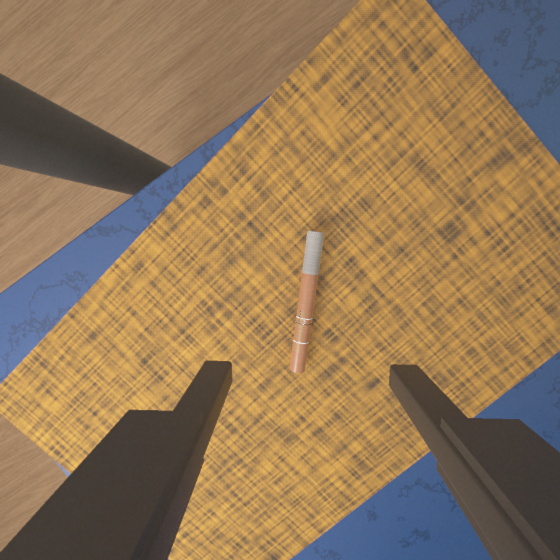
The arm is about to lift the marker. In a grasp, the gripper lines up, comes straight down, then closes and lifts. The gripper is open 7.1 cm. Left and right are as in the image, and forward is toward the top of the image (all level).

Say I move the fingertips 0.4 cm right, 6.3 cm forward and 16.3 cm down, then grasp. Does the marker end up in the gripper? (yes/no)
yes

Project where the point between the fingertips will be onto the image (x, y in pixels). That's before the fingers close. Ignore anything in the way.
(304, 232)

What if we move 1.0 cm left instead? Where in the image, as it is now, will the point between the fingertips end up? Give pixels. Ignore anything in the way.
(289, 372)

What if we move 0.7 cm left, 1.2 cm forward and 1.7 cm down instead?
(294, 335)
